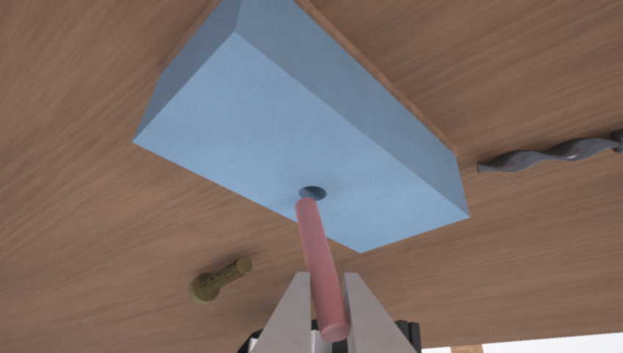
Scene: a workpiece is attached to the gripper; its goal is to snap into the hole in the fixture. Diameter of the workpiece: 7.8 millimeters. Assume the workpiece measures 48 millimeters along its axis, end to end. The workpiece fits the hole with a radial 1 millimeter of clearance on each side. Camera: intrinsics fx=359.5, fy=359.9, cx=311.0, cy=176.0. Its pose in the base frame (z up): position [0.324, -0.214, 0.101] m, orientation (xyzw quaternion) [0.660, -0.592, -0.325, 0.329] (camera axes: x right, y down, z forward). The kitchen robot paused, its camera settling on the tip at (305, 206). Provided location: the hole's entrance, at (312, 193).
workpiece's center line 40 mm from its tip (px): (329, 305)
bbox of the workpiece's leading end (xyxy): [294, 197, 316, 215]
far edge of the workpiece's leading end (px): (306, 214)
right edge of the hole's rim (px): (326, 194)
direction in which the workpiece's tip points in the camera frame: [-0.16, -0.56, 0.81]
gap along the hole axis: 4.6 mm
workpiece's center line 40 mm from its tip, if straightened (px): (299, 329)
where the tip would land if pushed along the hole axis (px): (306, 195)
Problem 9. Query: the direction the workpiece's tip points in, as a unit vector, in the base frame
[-0.36, 0.17, -0.92]
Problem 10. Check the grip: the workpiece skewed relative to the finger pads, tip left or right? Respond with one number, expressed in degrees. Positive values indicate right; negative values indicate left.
-8
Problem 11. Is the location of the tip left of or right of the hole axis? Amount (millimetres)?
left, 2.1 mm
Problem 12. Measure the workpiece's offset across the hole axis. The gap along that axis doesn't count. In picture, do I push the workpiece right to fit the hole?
Yes
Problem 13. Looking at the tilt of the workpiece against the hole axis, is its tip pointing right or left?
left
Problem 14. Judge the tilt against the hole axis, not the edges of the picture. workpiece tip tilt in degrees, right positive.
-11
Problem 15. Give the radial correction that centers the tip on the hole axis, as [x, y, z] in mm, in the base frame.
[1.2, -2.0, 0.0]
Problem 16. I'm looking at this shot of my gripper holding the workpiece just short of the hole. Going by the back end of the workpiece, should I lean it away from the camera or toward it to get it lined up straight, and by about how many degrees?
Away from the camera, 21°
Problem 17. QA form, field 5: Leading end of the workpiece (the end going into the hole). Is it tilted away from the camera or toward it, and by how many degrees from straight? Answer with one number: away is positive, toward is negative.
21°
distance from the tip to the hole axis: 2.4 mm
